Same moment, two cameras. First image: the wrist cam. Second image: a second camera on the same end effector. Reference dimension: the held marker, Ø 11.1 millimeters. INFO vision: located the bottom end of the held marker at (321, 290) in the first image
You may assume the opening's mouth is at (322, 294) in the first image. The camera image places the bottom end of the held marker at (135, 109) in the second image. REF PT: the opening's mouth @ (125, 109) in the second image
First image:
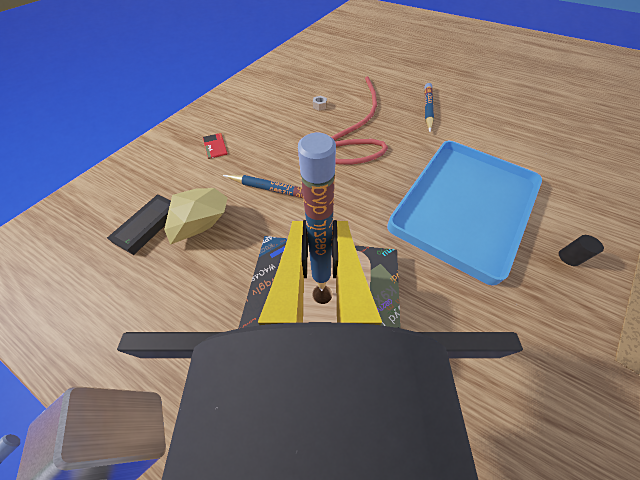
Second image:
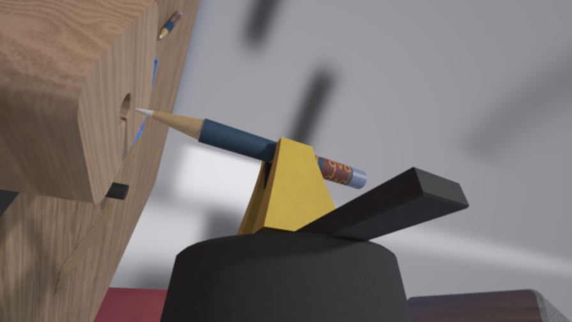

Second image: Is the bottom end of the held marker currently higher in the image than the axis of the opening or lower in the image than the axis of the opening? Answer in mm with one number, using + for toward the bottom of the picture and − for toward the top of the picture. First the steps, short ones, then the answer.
Leading end at (135, 109), opening at (125, 109)
Gap along the axis ≈ 3.2 mm
Pushed straight in, it lands at (126, 106)
Its miss has a component of 3.7 px toward the top of the picture
Scale that way ≈ 2.5 px/mm
Offset = 3.7 / 2.5 = 1.5 mm
So: -1.5
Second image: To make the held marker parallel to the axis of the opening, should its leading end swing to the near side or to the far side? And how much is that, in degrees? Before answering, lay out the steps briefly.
Leading end at (135, 109)
50 mm back along its center line: (252, 145)
If it were straight, that would be at (251, 144)
The difference has a component of 0.8 px to the near side
At about 0.49 px/mm, that's 0.8 / 0.49 = 1.6 mm
Its tail end leans asin(1.6 / 50) = 2° that way, so its leading end points to the far side
So: near side, 2°
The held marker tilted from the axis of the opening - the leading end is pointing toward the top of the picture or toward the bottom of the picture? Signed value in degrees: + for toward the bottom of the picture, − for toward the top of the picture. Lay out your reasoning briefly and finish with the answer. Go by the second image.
Leading end at (135, 109)
50 mm back along its center line: (252, 145)
If it were straight, that would be at (251, 144)
The difference has a component of 1.4 px toward the bottom of the picture
At about 2.06 px/mm, that's 1.4 / 2.06 = 0.7 mm
Its tail end leans asin(0.7 / 50) = 1° that way, so its leading end points toward the top of the picture
So: -1
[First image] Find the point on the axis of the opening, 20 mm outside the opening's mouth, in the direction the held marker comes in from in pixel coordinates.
(323, 281)
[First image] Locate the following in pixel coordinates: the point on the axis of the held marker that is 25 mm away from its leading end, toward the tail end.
(321, 274)
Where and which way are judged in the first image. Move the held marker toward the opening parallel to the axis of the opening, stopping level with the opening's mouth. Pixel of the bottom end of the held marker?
(321, 292)
